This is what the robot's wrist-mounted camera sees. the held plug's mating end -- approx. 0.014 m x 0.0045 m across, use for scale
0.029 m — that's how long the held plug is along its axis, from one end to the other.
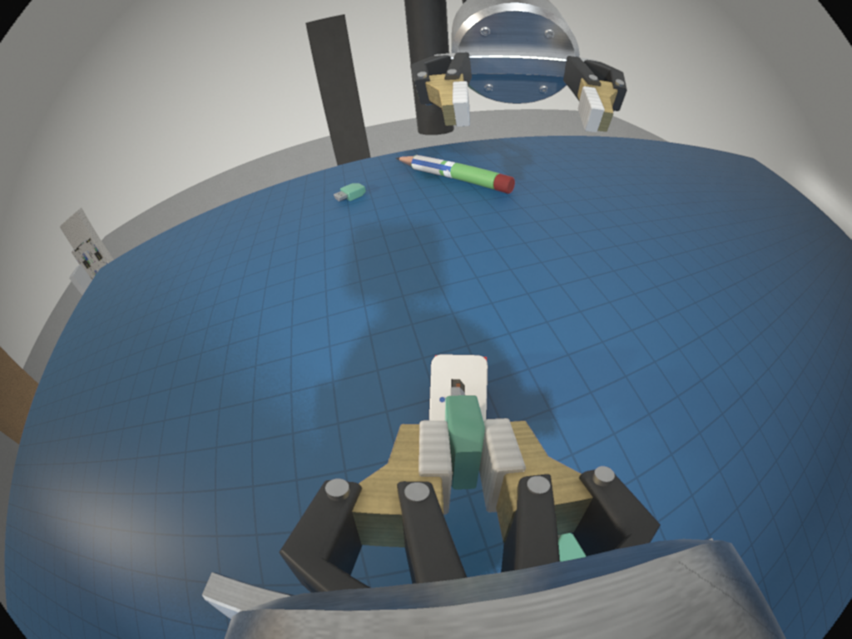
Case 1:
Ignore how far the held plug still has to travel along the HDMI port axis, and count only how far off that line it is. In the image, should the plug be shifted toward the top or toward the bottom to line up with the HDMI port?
Toward the top

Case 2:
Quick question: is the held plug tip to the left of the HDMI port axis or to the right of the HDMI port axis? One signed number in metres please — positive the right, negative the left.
0.0000

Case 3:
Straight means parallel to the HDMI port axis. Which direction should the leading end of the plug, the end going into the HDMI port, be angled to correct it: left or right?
right

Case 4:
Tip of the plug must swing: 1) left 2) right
2

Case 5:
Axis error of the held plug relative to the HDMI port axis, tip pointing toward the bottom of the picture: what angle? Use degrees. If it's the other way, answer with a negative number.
-31

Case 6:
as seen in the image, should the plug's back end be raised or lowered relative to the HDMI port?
it should be raised.
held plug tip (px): (456, 405)
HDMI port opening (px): (457, 400)
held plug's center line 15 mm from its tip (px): (461, 436)
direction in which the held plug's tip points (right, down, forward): [0.00, -0.35, 0.94]

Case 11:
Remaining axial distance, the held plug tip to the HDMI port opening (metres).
Hard to tell from nearly end-on: roughly 0.0000 to 0.0100 m. A side view would settle it.
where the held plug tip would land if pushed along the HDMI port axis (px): (457, 403)
